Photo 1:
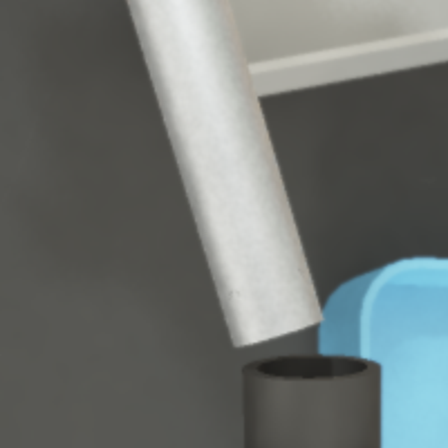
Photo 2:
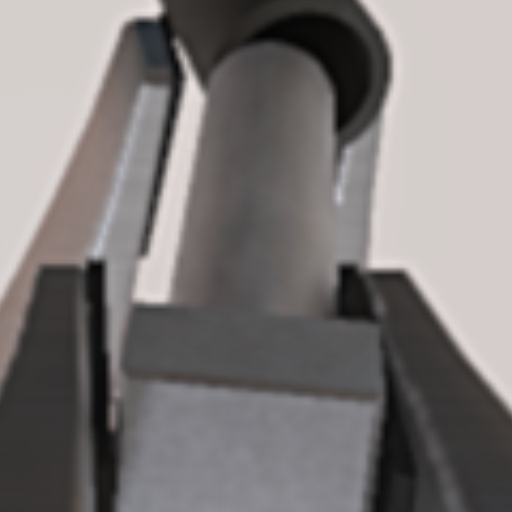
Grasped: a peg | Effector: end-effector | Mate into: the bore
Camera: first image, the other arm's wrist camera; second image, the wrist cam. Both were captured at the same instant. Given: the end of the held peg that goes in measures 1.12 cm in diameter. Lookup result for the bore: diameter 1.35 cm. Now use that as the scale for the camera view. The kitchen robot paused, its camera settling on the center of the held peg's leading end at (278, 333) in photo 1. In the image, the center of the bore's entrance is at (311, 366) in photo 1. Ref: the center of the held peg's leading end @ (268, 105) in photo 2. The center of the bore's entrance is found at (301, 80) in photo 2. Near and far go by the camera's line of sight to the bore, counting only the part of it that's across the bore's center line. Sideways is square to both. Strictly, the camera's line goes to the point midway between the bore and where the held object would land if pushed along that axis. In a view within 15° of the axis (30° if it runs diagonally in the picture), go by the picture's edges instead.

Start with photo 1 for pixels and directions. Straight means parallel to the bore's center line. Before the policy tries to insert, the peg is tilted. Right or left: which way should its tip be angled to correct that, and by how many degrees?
Left, 16 degrees

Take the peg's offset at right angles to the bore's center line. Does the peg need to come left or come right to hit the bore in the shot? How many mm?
Right, 4 mm

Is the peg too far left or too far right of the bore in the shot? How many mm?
Left, 4 mm

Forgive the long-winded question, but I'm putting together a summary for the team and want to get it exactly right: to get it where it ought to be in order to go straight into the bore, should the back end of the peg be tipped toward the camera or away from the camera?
Toward

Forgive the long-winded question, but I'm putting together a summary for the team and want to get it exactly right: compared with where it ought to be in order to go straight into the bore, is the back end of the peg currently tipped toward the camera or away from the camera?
Away

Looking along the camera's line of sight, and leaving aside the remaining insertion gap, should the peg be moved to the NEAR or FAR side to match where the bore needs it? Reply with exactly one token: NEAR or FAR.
FAR

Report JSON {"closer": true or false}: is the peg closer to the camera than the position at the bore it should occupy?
{"closer": true}
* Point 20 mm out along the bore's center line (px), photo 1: (310, 198)
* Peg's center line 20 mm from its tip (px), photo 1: (229, 170)
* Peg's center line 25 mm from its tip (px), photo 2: (261, 199)
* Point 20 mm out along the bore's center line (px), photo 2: (361, 182)
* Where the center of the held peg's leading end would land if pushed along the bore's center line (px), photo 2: (257, 84)
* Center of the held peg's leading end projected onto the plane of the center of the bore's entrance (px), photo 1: (279, 368)

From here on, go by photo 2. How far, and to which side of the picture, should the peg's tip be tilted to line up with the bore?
9° to the left

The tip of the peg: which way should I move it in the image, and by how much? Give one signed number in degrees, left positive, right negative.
9°
